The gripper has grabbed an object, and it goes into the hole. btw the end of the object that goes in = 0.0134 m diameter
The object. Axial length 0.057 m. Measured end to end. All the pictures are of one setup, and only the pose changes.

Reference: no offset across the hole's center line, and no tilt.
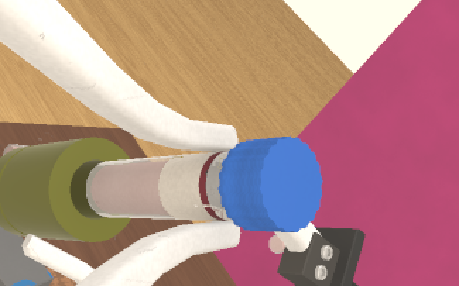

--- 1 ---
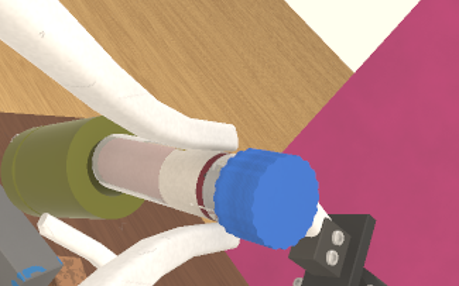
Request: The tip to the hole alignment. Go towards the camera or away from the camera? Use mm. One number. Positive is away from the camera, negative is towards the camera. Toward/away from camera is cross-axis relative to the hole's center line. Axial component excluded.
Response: 0.7
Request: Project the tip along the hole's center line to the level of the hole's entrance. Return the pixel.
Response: [109, 161]
